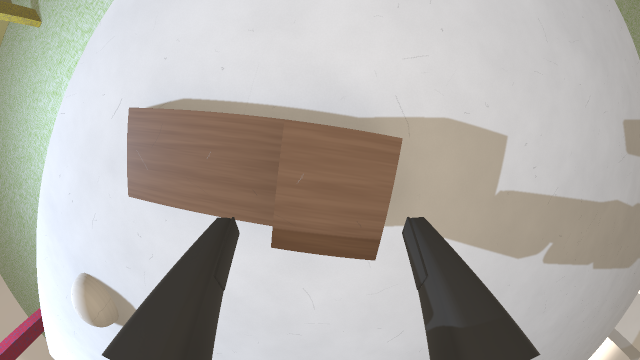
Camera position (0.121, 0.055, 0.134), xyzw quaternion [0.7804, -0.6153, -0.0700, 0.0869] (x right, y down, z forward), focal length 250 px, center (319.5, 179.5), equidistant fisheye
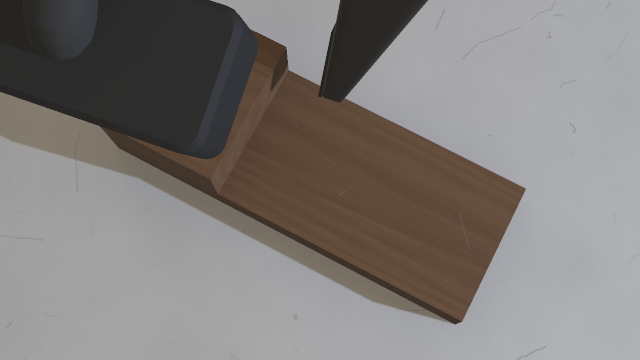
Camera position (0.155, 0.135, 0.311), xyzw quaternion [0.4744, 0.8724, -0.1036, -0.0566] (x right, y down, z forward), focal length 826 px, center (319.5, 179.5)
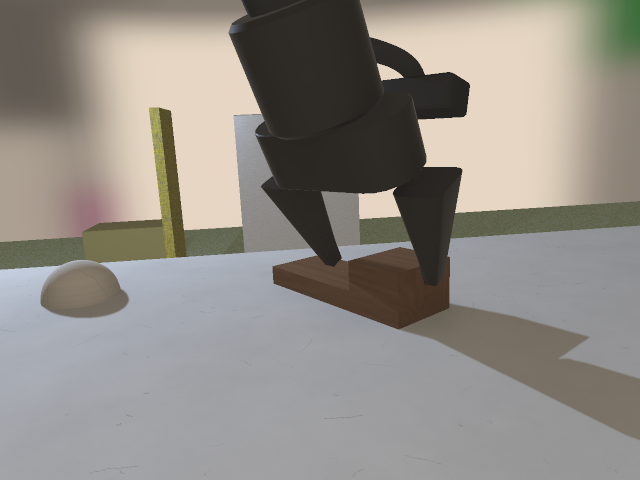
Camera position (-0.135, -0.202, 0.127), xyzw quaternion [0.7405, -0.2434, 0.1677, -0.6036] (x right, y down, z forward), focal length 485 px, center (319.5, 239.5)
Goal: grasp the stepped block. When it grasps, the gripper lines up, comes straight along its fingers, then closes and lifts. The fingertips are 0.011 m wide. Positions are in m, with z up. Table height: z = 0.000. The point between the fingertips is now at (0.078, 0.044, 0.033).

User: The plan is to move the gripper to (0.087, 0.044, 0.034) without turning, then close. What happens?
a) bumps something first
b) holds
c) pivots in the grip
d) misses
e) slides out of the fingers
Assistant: b

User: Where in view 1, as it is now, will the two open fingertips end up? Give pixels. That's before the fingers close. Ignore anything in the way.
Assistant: (238, 209) and (411, 208)
